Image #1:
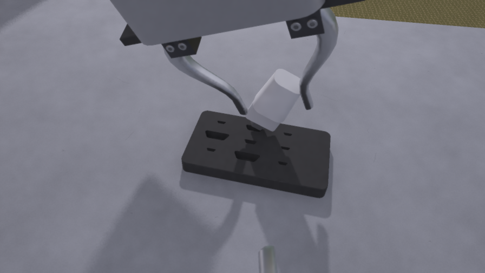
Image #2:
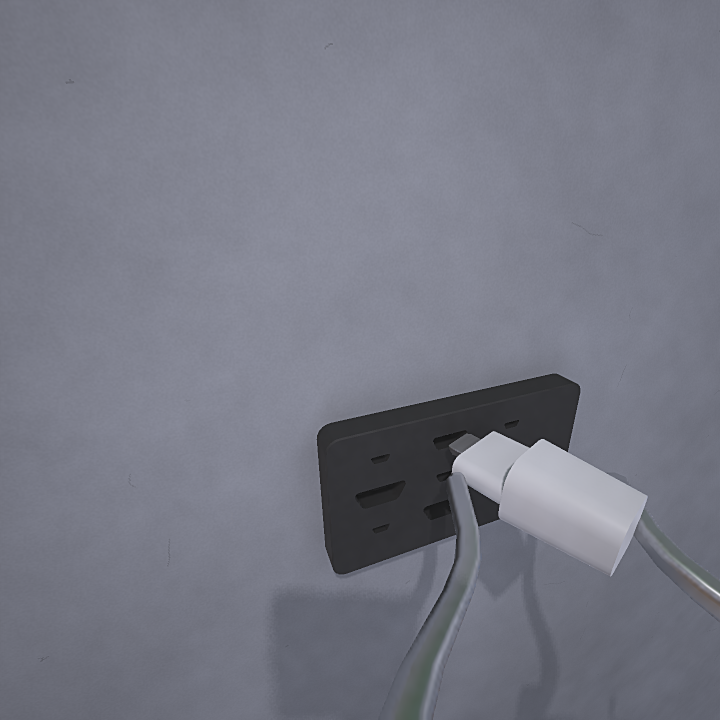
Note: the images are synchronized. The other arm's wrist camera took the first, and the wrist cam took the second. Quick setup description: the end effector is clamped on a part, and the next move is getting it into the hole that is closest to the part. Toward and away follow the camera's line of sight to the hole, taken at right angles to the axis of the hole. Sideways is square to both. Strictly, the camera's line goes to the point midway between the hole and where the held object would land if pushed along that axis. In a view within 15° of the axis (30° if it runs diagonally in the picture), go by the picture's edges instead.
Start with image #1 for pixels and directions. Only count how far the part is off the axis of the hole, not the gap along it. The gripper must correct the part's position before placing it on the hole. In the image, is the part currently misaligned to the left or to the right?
To the right
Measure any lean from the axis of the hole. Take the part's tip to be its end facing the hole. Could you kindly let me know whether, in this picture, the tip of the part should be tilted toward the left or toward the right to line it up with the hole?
The tip should be tilted toward the right.
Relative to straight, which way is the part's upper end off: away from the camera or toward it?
Its upper end is off toward the camera.
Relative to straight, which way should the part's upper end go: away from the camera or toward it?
Its upper end should go away from the camera.
